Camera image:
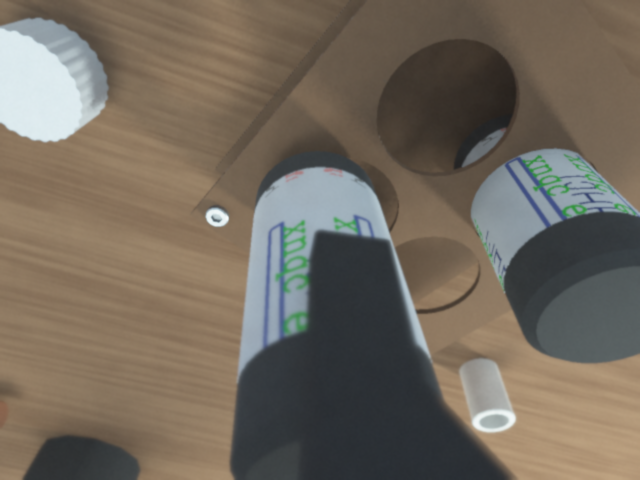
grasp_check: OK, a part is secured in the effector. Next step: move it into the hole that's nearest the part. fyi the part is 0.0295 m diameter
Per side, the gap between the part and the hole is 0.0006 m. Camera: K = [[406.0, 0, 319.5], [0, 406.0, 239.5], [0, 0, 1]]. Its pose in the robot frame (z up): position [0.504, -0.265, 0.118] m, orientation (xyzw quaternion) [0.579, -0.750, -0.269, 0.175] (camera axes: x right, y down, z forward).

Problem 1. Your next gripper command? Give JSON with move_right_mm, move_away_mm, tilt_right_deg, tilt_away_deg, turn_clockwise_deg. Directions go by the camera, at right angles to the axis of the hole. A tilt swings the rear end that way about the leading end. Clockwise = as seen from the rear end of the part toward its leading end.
{"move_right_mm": 6.3, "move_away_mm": 4.4, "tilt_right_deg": -7, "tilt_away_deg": -1, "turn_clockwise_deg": 0}

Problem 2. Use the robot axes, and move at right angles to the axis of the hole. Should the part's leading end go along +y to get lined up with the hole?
no

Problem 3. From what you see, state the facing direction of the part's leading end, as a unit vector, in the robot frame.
[0.05, 0.11, -0.99]

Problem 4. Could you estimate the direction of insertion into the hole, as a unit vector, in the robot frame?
[0.00, 0.00, -1.00]
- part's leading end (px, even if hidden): (315, 201)
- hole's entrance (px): (339, 210)
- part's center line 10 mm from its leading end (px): (318, 225)
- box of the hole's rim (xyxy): [281, 157, 398, 255]
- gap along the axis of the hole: 3.2 mm
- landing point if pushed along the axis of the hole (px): (316, 194)
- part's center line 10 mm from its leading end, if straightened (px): (313, 224)
